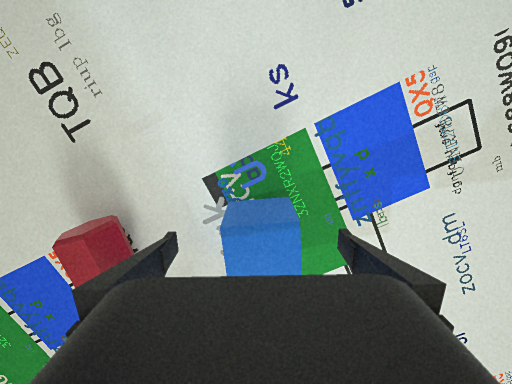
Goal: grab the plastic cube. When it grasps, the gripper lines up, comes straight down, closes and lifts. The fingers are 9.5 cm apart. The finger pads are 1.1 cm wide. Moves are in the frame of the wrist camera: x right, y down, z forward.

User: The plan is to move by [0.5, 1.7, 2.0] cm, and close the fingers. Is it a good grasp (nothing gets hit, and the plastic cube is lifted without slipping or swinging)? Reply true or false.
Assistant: true

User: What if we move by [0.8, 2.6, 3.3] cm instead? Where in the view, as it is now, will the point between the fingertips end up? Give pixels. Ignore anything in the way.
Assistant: [268, 266]

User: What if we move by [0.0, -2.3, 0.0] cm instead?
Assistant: [257, 201]

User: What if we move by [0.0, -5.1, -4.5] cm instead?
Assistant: [258, 135]

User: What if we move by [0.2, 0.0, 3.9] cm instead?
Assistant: [259, 229]
